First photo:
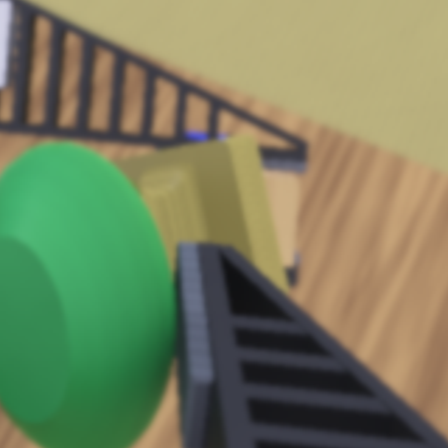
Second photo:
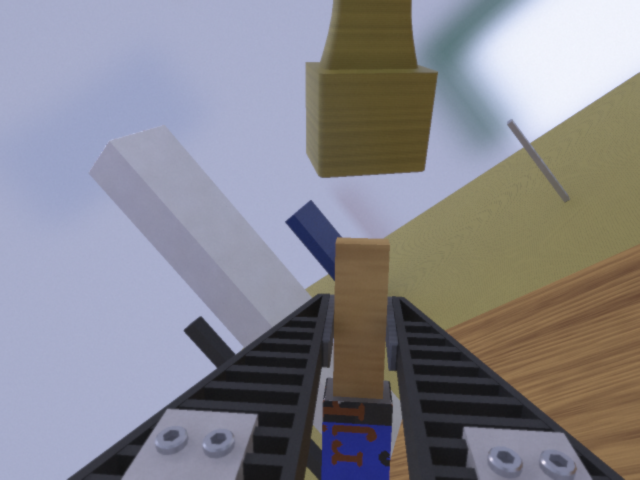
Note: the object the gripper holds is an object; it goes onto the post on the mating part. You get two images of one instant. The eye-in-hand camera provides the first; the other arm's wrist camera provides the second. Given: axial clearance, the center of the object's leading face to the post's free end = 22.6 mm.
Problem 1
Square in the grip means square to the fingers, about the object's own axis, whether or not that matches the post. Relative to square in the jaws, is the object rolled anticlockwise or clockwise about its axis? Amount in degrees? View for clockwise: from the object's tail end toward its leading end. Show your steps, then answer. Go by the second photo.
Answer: Across its leading end, its midline runs from (311, 164) to (411, 159)
Square in the fingers, that would run from (311, 159) to (415, 164)
So it's rolled about 17° anticlockwise
=> 17° anticlockwise
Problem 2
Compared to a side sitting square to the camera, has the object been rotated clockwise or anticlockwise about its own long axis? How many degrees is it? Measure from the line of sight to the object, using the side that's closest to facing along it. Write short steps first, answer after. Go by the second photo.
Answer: Across its leading end, its midline runs from (311, 164) to (411, 159)
Square to the camera, that would run from (311, 159) to (415, 164)
So it's rolled about 17° anticlockwise
=> 17° anticlockwise
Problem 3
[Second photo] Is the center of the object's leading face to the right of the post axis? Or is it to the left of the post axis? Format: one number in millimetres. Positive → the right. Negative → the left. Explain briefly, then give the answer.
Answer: Leading end at (362, 162), post at (362, 241)
Gap along the axis ≈ 22.6 mm
Pushed straight on, it lands at (360, 251)
Its miss has a component of 2.2 px to the left
Scale that way ≈ 3.71 px/mm
Offset = 2.2 / 3.71 = 0.6 mm
=> -0.6
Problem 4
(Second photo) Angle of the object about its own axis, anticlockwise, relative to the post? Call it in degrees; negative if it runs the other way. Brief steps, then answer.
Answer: Across its leading end, its midline runs from (311, 164) to (411, 159)
Matched to the post, that would run from (311, 159) to (415, 164)
So it's rolled about 17° anticlockwise
=> 17
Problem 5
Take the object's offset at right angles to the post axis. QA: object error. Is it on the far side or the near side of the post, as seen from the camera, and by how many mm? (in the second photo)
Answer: Near side, 12.5 mm
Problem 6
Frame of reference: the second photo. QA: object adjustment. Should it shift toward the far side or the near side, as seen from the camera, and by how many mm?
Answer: Far side, 12.5 mm
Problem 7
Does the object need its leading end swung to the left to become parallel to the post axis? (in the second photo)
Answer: No
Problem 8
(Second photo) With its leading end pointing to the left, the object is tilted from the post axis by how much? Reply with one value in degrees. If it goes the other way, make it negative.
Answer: 2
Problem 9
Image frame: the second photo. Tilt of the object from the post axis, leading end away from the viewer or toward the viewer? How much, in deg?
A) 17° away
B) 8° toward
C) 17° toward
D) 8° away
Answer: A
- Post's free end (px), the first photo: (272, 220)
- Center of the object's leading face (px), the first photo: (212, 224)
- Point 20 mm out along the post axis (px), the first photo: (292, 235)
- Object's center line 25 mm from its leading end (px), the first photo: (175, 244)
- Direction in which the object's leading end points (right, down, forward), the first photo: [0.39, 0.02, 0.92]
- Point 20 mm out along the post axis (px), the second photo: (364, 169)
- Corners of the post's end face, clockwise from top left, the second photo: (337, 237), (388, 238), (390, 245), (335, 243)
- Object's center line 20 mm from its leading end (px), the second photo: (368, 75)
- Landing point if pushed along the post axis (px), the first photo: (199, 209)
